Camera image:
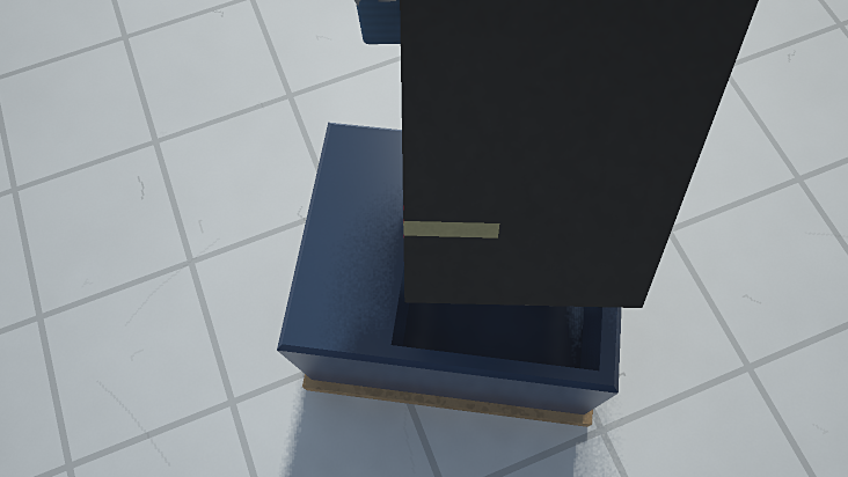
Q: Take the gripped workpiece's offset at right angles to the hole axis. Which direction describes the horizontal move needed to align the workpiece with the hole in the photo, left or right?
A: Left

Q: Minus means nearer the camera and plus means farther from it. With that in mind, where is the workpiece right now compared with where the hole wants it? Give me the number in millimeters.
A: +0.6 mm

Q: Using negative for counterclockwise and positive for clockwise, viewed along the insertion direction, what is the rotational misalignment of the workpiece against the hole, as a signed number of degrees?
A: -7.4°

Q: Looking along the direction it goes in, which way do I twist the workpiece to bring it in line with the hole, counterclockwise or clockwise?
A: Twist it 7.4° clockwise.

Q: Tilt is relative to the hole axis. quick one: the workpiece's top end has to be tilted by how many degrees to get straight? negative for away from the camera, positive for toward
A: +28.2°
